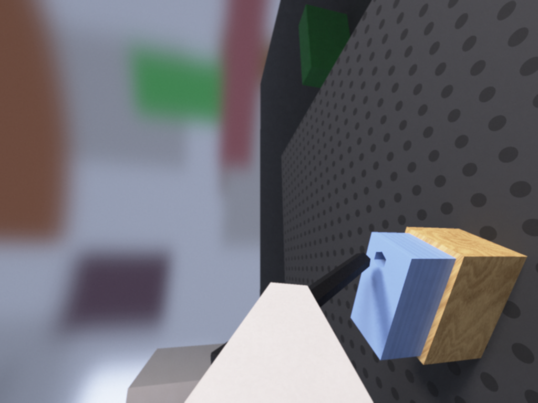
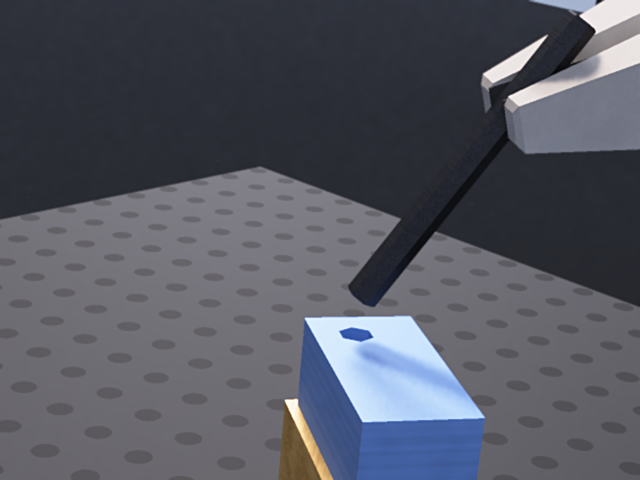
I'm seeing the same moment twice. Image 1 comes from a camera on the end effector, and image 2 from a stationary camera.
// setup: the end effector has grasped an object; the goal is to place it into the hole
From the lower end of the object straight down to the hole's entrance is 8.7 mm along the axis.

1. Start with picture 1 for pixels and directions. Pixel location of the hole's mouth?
(379, 259)

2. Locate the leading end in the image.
(363, 259)

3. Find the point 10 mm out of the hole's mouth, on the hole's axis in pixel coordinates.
(360, 259)

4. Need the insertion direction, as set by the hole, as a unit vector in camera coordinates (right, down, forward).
[0.98, 0.05, 0.21]

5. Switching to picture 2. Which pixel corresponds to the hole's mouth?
(356, 334)

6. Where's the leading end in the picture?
(359, 298)

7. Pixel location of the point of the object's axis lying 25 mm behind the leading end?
(430, 210)

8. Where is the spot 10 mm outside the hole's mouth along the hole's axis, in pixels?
(360, 292)

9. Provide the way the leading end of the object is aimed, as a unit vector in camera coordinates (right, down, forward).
[-0.61, 0.77, 0.20]

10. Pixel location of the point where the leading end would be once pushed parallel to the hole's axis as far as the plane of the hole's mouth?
(356, 334)

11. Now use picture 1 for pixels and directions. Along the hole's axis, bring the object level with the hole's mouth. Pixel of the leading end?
(379, 259)

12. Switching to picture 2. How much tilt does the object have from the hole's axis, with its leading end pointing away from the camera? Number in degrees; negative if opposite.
-7

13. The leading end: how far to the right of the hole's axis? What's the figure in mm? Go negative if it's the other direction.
0.0

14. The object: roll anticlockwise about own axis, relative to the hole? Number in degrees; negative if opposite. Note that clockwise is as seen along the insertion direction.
3

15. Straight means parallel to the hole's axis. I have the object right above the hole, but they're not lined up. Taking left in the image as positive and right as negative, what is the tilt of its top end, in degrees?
-32°

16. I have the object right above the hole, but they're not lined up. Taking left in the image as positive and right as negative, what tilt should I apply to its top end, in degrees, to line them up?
32°

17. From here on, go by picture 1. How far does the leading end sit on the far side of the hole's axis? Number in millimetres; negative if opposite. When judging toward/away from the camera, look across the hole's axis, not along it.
-0.1
